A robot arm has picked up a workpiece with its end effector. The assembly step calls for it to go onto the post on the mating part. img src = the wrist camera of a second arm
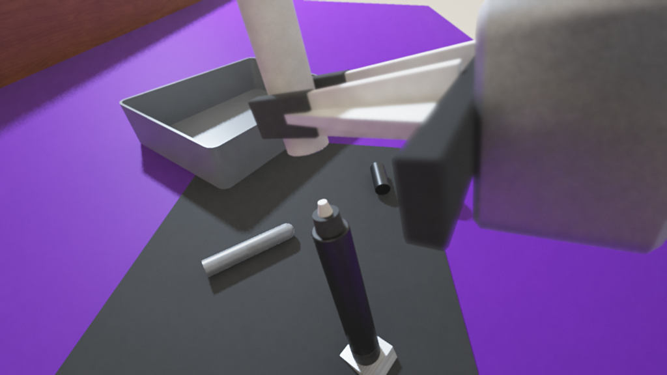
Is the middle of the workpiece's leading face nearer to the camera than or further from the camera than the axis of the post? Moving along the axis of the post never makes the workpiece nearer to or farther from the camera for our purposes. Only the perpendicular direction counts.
Nearer
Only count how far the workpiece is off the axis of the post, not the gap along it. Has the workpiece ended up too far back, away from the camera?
No
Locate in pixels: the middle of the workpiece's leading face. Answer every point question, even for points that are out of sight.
(308, 147)
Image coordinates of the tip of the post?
(322, 201)
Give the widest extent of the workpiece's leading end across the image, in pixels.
42 px
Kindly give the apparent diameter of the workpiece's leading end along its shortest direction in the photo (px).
14 px
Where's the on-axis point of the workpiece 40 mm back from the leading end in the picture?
(275, 37)
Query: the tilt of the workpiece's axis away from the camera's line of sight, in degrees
72 deg
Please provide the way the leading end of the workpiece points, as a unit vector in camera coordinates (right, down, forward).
[0.23, 0.85, 0.47]
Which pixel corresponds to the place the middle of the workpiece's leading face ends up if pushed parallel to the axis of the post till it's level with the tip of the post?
(324, 204)
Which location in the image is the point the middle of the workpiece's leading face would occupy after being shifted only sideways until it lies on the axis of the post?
(305, 145)
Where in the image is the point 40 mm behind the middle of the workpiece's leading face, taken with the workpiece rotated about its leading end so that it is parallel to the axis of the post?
(276, 37)
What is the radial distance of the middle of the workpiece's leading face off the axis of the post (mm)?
3.0 mm
